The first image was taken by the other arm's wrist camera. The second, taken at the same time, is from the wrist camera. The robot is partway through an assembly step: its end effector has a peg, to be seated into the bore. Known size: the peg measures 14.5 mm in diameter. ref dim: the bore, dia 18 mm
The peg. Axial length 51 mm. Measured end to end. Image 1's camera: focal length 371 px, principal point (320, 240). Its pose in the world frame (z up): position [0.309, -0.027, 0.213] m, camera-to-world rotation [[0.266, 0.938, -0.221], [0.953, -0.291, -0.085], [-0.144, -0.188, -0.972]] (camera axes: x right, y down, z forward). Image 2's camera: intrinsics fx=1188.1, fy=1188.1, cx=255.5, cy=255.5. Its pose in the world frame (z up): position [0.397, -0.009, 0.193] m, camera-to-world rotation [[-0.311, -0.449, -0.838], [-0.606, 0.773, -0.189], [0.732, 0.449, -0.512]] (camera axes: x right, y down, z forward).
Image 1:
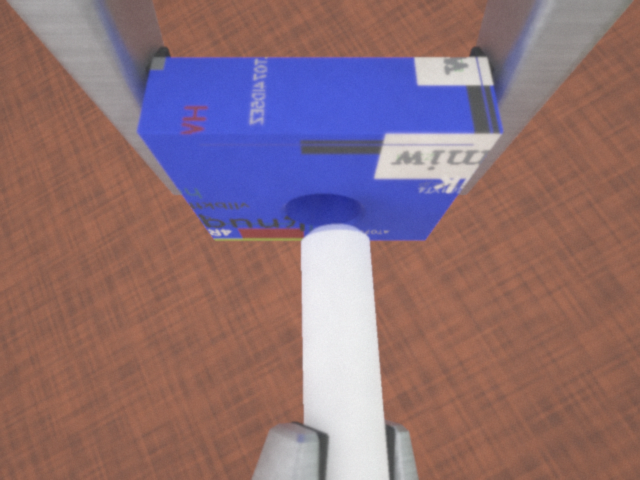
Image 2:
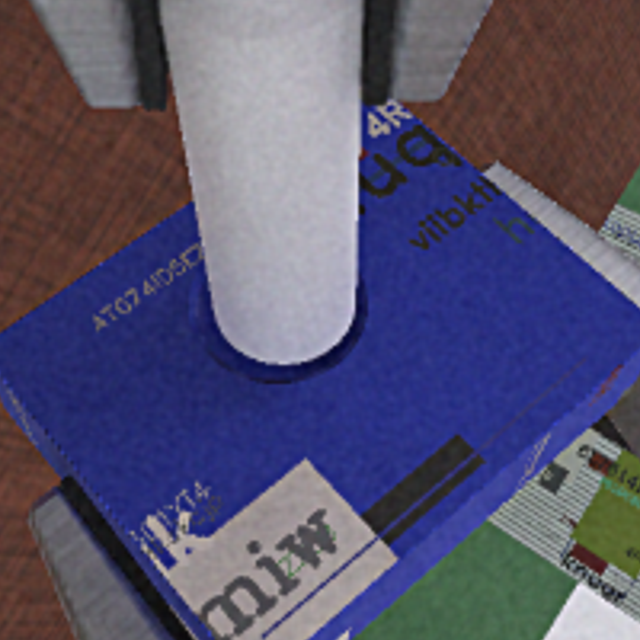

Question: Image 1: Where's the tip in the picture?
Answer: (334, 233)

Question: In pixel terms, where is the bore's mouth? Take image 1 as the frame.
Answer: (322, 214)

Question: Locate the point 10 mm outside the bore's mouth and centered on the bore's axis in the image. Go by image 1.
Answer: (323, 254)

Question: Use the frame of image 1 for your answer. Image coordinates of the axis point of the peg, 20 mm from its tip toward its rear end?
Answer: (339, 328)

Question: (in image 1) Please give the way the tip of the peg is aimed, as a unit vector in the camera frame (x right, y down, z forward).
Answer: [-0.03, -0.94, 0.34]

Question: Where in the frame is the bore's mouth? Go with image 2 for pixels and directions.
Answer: (278, 302)

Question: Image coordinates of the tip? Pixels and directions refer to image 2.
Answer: (285, 310)

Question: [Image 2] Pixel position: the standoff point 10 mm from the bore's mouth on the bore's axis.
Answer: (277, 254)

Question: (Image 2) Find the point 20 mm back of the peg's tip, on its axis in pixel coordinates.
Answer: (276, 200)

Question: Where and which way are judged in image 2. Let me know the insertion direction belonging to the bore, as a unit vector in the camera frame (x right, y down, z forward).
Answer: [0.02, 0.53, 0.85]

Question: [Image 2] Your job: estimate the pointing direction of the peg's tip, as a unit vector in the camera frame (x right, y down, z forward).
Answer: [0.06, 0.53, 0.85]

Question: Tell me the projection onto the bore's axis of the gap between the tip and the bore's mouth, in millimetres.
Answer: 7

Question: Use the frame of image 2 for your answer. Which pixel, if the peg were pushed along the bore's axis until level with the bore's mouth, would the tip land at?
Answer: (285, 340)

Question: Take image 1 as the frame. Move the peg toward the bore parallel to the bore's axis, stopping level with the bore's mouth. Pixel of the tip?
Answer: (334, 206)

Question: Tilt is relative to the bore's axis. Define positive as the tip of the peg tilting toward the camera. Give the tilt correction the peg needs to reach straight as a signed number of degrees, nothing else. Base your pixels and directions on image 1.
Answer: -2

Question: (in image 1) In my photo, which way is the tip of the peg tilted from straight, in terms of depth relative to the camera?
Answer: Toward the camera

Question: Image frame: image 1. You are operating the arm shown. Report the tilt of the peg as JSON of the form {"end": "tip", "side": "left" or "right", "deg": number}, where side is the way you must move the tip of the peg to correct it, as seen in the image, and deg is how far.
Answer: {"end": "tip", "side": "right", "deg": 2}

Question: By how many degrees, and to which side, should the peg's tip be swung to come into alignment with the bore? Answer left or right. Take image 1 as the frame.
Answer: 2 degrees, right

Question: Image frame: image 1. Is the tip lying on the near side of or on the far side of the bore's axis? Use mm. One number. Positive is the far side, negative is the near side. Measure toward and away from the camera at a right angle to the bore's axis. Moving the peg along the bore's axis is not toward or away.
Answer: -4

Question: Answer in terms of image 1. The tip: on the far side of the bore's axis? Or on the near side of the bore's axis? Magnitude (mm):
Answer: 4 mm to the near side

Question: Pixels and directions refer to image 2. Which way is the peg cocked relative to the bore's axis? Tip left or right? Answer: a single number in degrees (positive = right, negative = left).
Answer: 2

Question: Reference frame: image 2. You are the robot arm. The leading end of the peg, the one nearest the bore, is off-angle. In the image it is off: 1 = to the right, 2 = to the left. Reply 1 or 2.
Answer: 1
